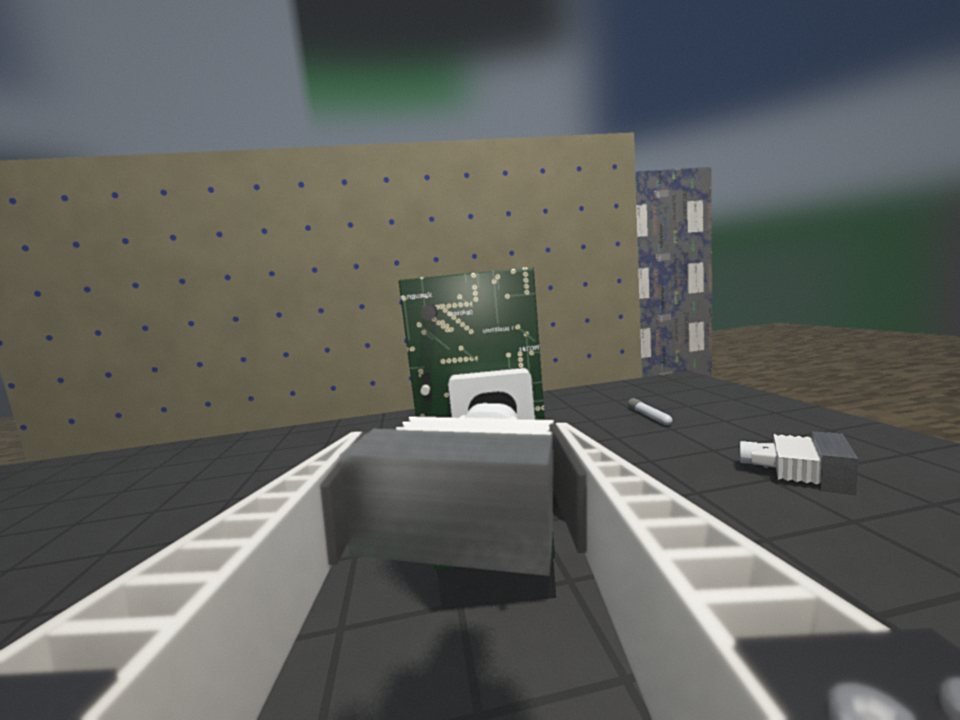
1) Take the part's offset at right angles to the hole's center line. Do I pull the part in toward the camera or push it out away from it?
Push it out away from the camera, 1.7 mm.
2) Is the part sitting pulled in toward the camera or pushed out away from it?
Pulled in toward the camera, 1.7 mm.
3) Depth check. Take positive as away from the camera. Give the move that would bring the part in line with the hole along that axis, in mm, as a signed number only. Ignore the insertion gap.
+1.7
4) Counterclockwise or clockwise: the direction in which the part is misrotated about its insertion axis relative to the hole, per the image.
clockwise
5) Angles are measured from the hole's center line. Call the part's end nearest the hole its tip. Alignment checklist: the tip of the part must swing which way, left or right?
left
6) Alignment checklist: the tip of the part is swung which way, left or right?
right
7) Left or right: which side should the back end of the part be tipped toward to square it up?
Right
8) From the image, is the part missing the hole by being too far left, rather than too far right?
Yes
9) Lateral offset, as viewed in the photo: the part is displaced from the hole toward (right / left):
Left
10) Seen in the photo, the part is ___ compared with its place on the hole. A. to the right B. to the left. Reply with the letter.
B
